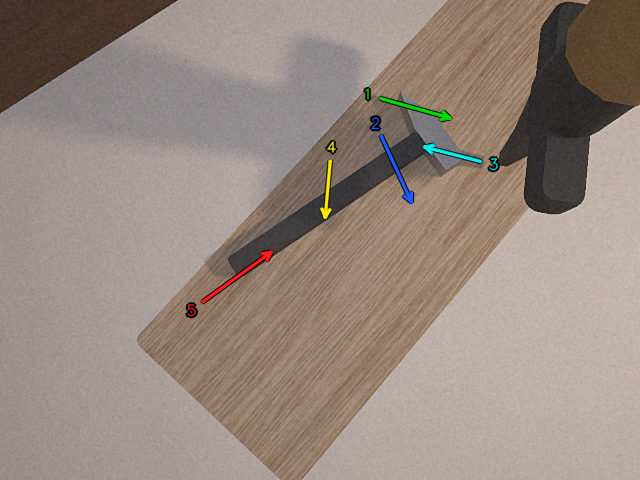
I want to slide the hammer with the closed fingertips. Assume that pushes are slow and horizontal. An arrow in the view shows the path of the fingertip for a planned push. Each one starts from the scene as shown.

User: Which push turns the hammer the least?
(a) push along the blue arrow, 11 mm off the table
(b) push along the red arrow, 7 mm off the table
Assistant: (b)
